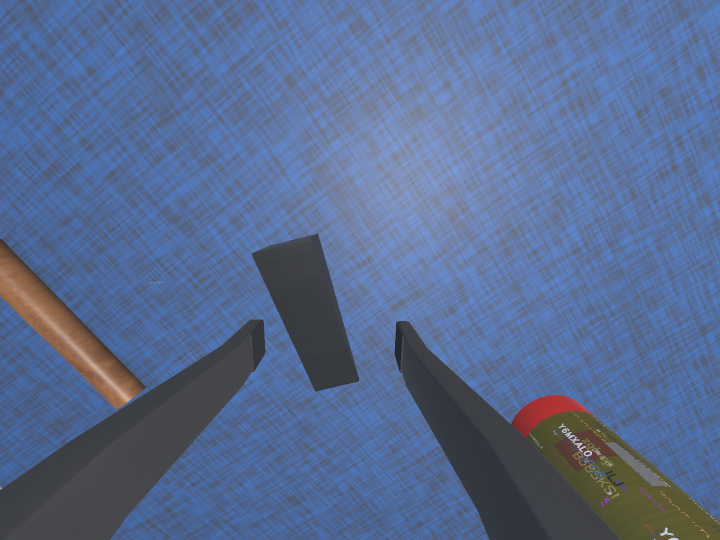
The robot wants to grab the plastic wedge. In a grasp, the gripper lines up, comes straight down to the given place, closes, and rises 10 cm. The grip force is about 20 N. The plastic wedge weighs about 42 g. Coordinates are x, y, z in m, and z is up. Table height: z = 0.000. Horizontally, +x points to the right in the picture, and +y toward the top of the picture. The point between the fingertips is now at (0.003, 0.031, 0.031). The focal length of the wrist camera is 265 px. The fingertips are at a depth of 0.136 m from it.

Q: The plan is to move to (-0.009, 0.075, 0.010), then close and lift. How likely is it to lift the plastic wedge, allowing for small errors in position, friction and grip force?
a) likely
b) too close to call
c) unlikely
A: a
